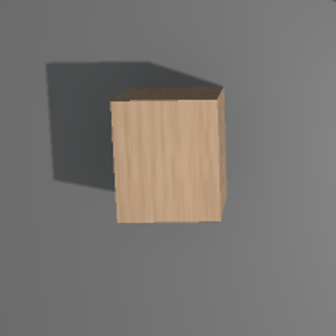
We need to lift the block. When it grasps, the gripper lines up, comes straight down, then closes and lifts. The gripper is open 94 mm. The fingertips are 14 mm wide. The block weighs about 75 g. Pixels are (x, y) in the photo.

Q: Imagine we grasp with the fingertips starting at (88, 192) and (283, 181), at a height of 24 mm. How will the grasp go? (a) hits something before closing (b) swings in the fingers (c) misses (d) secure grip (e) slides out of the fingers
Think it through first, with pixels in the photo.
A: Way in: clear.
The fingers overlap it by 23 mm from their tips.
Width at the pads: 46 mm
Once gripped, the pads press on it head-on.
Weight: about 75 g
Center of mass: (173, 151), 18 mm horizontally from the middle of where it's gripped
The pads can hold that.
Answer: d
